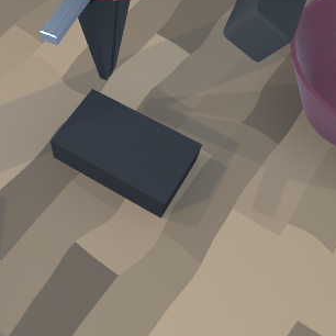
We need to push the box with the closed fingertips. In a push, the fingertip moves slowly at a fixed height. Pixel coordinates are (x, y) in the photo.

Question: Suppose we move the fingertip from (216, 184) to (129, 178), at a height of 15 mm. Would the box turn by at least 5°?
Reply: Yes.
